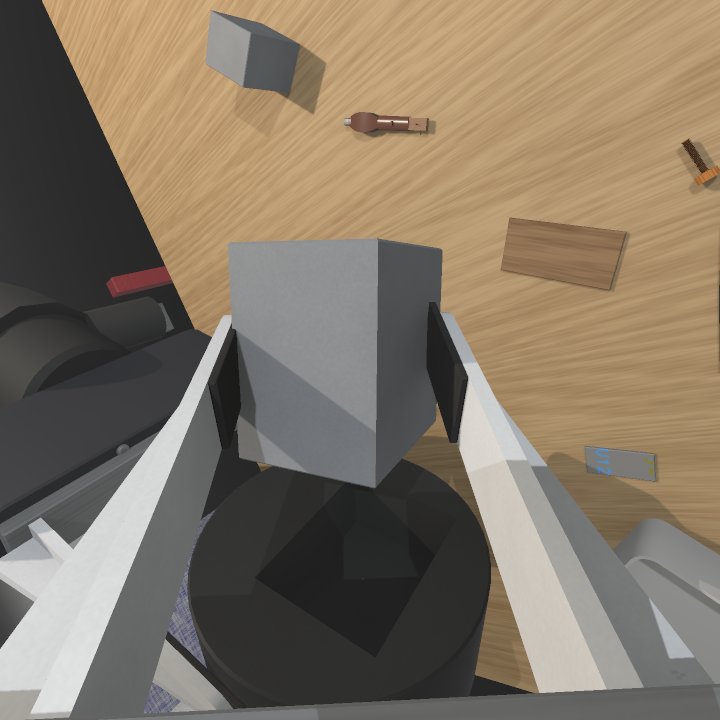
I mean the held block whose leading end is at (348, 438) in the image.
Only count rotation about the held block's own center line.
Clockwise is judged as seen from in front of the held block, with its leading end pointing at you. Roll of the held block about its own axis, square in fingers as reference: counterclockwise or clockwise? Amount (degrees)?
Counterclockwise, 27.7°

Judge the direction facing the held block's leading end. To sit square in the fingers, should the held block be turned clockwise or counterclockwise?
Clockwise

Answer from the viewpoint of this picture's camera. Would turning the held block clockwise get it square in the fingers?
No
